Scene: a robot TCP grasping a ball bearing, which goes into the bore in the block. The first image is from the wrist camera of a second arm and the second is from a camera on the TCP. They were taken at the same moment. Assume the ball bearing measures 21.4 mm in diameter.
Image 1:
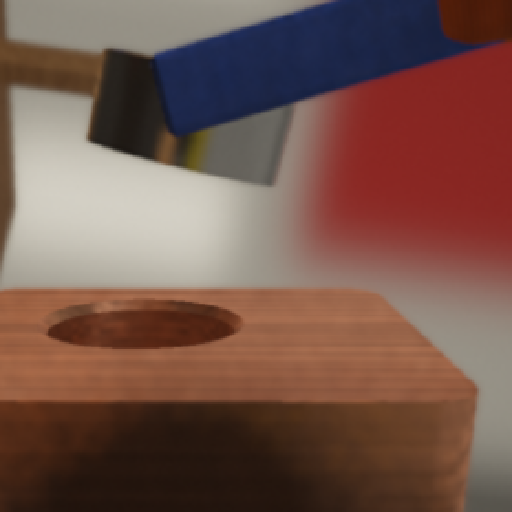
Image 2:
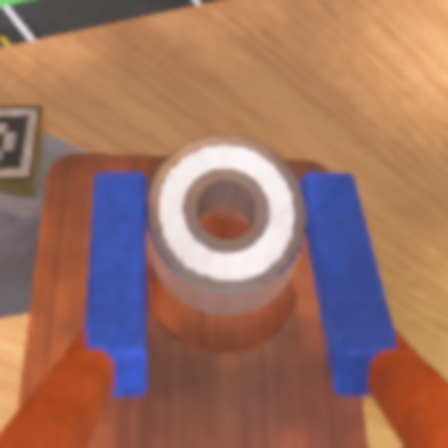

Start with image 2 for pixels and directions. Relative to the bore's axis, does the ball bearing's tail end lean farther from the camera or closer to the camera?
closer

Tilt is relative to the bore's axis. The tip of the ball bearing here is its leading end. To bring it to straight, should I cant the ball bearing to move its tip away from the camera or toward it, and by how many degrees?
Tip toward the camera, 13.1°

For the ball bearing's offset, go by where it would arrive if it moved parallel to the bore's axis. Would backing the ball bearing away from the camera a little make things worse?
No

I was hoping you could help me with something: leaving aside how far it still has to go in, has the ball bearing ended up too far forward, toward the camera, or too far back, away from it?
forward
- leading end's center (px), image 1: [181, 162]
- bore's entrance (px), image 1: [140, 321]
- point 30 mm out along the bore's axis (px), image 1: [136, 43]
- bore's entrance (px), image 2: [219, 276]
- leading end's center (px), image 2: [223, 235]
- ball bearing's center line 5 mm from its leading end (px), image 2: [225, 221]
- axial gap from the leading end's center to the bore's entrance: 18.0 mm
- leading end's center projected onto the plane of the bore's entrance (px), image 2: [218, 305]
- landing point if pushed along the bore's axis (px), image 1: [180, 321]

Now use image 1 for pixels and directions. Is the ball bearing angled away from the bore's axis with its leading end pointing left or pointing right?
left

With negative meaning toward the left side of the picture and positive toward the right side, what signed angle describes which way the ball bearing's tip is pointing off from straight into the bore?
-13.1°
